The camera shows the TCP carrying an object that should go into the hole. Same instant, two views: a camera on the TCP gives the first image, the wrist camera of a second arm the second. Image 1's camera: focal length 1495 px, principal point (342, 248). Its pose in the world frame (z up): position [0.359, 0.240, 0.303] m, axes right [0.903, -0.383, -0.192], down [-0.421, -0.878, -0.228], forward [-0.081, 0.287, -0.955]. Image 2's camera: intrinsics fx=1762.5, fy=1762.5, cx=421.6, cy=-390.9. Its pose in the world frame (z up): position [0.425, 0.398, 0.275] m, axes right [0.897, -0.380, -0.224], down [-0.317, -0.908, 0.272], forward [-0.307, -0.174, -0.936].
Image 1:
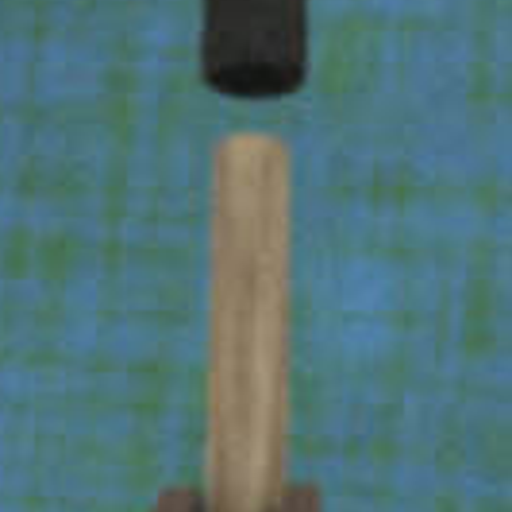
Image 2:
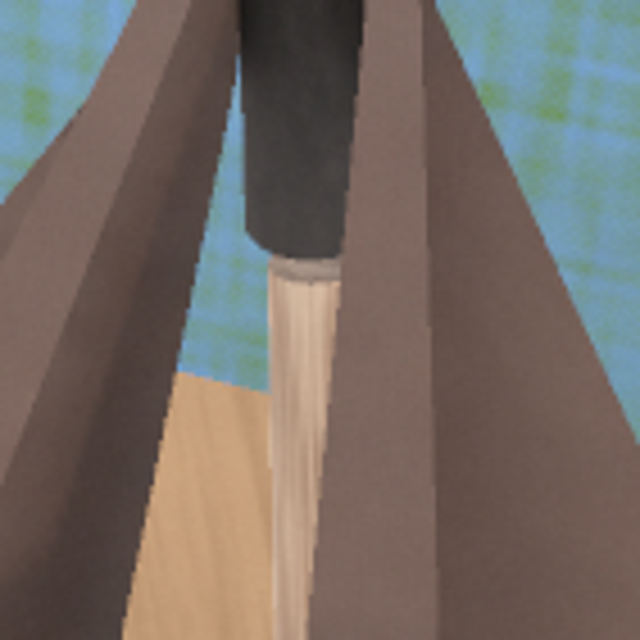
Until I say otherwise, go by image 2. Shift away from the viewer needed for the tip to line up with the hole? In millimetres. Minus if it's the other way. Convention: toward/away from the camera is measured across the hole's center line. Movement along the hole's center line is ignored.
-5

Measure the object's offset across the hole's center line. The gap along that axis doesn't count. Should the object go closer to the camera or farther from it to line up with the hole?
Closer

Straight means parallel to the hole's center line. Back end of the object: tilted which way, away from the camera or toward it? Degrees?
Toward the camera, 7°

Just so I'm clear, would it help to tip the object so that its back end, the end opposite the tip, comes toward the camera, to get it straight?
No

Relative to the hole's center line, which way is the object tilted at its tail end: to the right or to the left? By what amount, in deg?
0 degrees
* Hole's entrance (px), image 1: (253, 80)
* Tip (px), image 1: (251, 151)
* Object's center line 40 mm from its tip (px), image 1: (247, 458)
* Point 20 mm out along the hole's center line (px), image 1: (251, 233)
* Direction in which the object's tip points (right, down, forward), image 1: [-0.01, -0.92, 0.39]
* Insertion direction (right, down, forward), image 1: [0.00, -0.96, 0.29]
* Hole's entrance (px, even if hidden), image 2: (312, 223)
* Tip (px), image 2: (314, 262)
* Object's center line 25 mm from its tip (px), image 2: (317, 489)
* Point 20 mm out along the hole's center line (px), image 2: (316, 399)
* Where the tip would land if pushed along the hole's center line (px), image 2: (312, 196)
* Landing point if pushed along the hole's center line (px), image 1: (252, 96)

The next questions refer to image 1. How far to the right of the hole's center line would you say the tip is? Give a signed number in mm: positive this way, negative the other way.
0

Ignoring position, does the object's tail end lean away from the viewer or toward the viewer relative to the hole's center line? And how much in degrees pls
Toward, 7 degrees
